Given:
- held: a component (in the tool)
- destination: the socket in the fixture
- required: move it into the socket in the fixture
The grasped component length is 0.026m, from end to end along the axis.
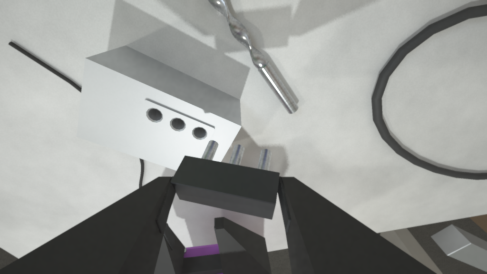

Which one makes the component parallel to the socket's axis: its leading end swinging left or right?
left

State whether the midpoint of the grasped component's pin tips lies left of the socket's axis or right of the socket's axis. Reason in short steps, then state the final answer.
Leading end at (239, 148), socket at (177, 124)
Gap along the axis ≈ 19.9 mm
Pushed straight in, it lands at (238, 126)
Its miss has a component of 59.7 px right
Scale that way ≈ 1.94 px/mm
Offset = 59.7 / 1.94 = 30.8 mm
=> right

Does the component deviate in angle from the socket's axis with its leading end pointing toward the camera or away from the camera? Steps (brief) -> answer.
Leading end at (239, 148)
20 mm back along its center line: (226, 187)
If it were straight, that would be at (240, 179)
The difference has a component of 12.5 px away from the camera
At about 2.03 px/mm, that's 12.5 / 2.03 = 6.2 mm
Its tail end leans asin(6.2 / 20) = 18° that way, so its leading end points toward the camera
=> toward

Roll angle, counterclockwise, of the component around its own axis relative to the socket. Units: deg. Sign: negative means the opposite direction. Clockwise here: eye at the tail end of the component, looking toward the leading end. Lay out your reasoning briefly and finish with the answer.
Across its leading end, its midline runs from (209, 142) to (271, 153)
Matched to the socket, that would run from (210, 133) to (266, 161)
So it's rolled about 26° counterclockwise
=> 26

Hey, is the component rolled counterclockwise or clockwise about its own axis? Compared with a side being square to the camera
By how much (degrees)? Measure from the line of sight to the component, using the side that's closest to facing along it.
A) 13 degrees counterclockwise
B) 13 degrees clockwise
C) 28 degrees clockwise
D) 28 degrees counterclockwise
A
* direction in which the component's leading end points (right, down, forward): [0.22, -0.71, 0.67]
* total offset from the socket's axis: 31.7 mm
